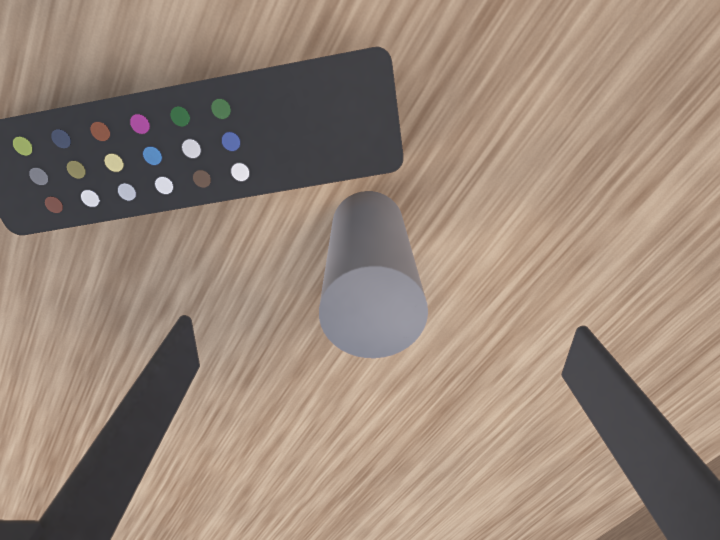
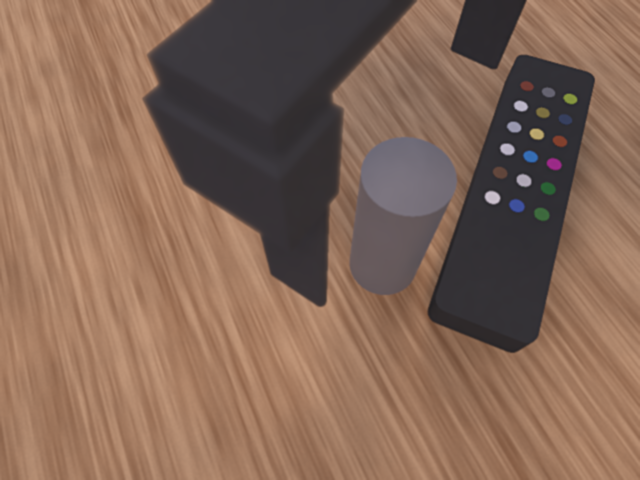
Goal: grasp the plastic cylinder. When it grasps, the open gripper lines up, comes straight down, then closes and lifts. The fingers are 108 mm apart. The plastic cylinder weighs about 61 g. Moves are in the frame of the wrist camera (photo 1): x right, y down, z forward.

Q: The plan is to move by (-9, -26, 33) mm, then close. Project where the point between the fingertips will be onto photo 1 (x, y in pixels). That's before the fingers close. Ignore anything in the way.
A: (355, 260)

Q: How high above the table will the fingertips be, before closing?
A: 45 mm

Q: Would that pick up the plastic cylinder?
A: Yes.

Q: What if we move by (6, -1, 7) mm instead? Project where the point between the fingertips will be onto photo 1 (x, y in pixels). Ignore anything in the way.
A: (403, 339)

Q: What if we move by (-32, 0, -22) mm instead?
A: (254, 365)

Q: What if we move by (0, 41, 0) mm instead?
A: (383, 489)

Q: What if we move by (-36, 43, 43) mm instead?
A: (286, 436)

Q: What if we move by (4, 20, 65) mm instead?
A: (385, 364)

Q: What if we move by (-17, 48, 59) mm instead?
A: (336, 431)

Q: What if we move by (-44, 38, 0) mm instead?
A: (231, 479)
